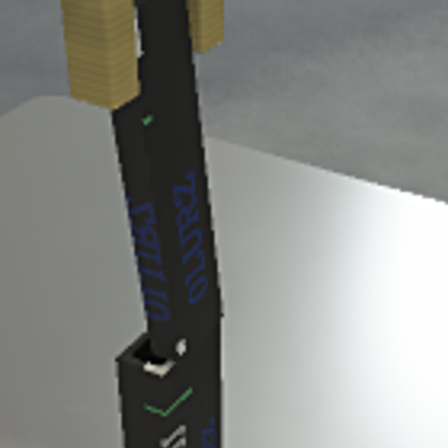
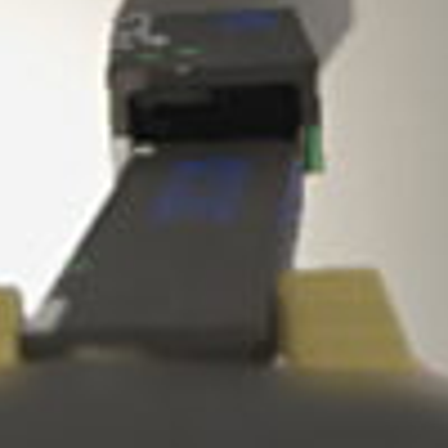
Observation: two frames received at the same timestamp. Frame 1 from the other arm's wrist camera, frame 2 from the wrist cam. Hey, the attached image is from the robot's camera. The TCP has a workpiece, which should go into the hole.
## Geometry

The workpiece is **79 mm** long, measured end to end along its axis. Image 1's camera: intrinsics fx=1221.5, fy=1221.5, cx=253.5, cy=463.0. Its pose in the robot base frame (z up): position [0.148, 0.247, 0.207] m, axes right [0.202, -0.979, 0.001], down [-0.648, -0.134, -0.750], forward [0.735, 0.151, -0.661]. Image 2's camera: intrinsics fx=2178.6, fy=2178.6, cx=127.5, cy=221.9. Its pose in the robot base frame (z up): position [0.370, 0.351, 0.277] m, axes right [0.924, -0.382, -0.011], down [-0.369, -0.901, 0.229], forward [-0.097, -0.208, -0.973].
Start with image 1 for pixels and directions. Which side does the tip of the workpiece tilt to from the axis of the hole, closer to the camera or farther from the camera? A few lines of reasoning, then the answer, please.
If it were straight, the workpiece would be seen about 55° from end-on
It's seen about 51° from end-on
Its rear end leans 55 - 51 = 4° closer to the camera, so its tip points farther from the camera
So: Farther
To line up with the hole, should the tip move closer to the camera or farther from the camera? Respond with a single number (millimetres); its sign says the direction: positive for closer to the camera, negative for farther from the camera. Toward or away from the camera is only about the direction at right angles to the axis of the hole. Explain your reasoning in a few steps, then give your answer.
Tip at (188, 338), hole at (169, 339)
Gap along the axis ≈ 2.2 mm
Pushed straight in, it lands at (189, 346)
Its miss has a component of 7.6 px closer to the camera
Scale that way ≈ 2.67 px/mm
Offset = 7.6 / 2.67 = 2.8 mm
So: -2.8
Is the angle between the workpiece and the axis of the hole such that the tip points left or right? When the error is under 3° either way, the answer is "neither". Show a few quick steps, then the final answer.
Tip at (188, 338)
50 mm back along its center line: (159, 133)
If it were straight, that would be at (179, 123)
The difference has a component of 20.8 px left
At about 5.29 px/mm, that's 20.8 / 5.29 = 3.9 mm
Its rear end leans asin(3.9 / 50) = 4° that way, so its tip points right
So: Right
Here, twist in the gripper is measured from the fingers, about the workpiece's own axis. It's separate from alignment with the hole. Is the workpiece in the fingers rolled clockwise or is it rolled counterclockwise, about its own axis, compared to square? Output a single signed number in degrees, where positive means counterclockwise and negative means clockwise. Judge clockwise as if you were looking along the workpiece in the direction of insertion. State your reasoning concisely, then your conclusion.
Across its tip, its midline runs from (178, 334) to (199, 341)
Square in the fingers, that would run from (178, 334) to (199, 341)
So it's rolled about 0°
So: 0
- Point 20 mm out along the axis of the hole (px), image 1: (164, 261)
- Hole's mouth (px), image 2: (214, 124)
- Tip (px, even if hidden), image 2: (218, 176)
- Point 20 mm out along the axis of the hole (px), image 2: (220, 162)
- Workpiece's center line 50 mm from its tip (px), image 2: (177, 286)
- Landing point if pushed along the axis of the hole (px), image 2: (218, 171)
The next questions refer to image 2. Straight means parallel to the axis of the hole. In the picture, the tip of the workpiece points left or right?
right
